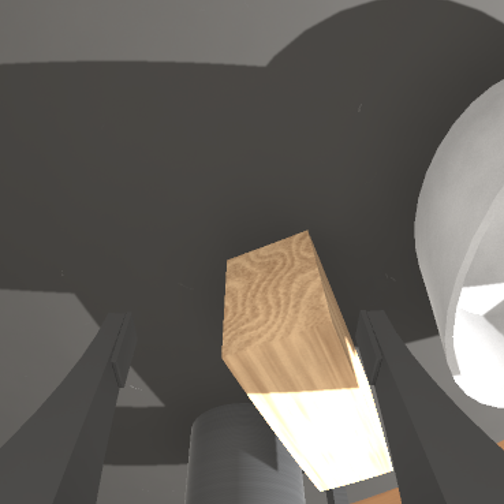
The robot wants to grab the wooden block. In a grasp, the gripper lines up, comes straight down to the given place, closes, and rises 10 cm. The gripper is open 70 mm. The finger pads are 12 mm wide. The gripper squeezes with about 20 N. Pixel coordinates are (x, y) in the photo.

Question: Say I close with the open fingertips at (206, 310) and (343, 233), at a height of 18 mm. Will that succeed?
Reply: Yes
